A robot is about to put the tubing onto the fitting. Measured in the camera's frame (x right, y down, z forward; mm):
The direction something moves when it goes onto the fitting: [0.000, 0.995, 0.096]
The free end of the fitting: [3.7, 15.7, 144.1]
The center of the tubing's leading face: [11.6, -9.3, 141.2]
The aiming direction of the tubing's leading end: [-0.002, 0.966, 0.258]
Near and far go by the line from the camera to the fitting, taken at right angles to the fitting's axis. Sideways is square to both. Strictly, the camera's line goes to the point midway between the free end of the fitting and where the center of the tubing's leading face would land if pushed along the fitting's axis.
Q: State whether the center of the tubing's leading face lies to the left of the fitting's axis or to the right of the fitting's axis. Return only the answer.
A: right

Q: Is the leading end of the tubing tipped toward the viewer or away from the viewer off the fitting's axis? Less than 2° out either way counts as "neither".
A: away

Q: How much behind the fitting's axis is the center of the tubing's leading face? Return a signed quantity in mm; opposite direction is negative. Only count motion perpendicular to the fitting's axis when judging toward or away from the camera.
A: 0
